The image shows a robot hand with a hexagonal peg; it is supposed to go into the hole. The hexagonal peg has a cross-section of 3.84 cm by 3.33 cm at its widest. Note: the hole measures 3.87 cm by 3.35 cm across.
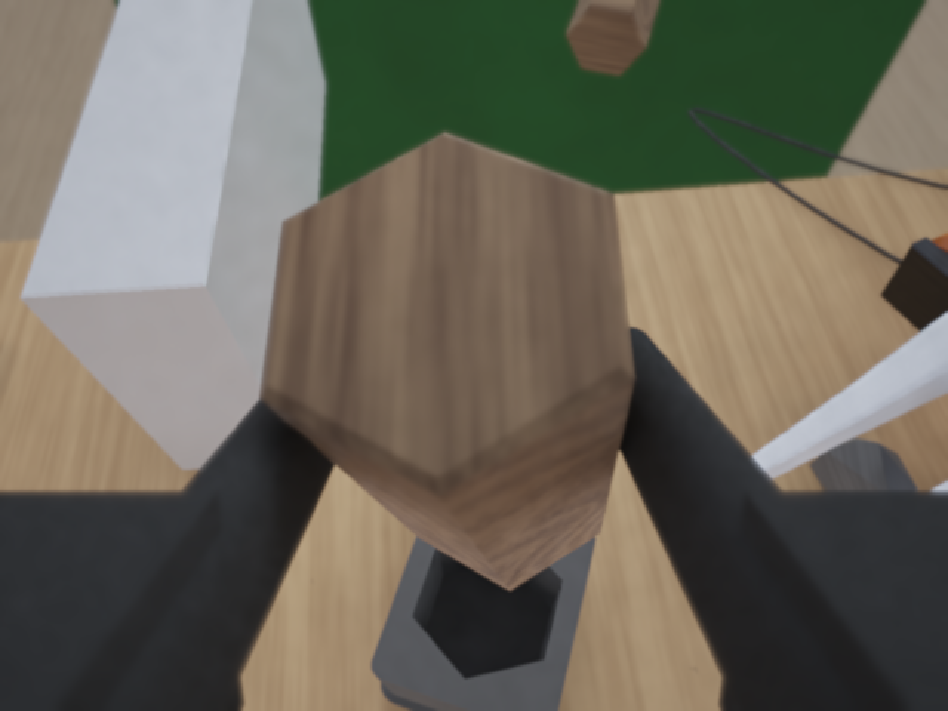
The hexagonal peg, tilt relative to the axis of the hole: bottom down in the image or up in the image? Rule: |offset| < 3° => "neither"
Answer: up
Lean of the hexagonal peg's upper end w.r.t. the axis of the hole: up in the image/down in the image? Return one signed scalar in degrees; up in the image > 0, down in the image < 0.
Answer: -7
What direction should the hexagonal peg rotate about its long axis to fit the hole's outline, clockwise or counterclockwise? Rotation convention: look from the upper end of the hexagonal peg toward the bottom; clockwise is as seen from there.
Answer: clockwise
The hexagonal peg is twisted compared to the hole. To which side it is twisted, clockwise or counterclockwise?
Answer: Counterclockwise
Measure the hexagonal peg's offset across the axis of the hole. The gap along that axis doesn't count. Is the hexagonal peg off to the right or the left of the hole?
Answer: It's off to the right.
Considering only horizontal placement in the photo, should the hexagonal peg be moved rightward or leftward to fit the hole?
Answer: It should be moved leftward.
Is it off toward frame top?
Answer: Yes
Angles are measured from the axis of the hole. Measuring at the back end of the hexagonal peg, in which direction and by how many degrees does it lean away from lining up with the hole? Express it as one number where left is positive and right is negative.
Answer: +7°
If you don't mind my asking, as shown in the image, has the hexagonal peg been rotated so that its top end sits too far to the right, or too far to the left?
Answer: Its top end sits 7° too far to the left.
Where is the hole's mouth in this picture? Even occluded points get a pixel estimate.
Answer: (488, 598)
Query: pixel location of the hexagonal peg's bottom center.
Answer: (507, 485)
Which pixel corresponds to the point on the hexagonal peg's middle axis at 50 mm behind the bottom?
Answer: (475, 388)
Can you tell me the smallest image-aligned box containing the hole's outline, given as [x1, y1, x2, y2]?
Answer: [415, 527, 560, 677]
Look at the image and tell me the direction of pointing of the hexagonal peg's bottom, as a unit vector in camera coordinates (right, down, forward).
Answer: [0.13, 0.41, 0.90]
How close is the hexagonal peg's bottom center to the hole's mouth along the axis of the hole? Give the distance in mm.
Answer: Unclear from nearly end-on: roughly 37 to 56 mm. A side view would help.
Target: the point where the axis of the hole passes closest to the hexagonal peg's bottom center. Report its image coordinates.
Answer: (491, 531)
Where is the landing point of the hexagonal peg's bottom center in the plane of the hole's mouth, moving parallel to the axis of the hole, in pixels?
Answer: (500, 562)
